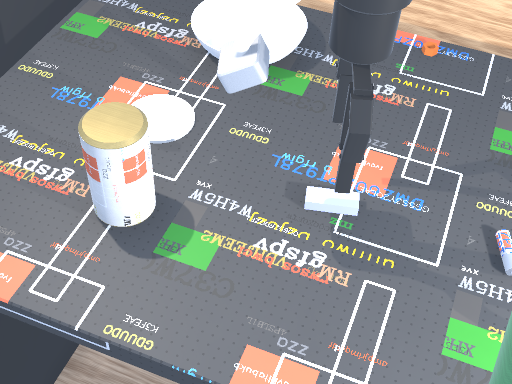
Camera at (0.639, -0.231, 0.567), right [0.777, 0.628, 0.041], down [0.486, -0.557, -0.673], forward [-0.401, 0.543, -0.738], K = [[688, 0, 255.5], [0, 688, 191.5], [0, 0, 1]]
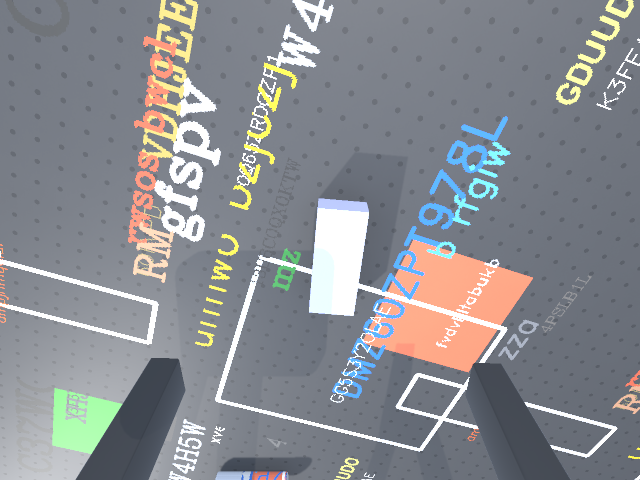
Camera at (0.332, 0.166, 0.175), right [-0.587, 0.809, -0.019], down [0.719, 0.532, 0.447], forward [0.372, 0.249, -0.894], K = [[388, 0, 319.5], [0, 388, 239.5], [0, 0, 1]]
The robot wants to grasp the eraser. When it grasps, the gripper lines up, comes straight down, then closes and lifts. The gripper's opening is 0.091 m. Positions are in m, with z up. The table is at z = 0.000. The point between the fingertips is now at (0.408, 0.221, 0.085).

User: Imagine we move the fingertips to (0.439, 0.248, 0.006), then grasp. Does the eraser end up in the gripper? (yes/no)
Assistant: no
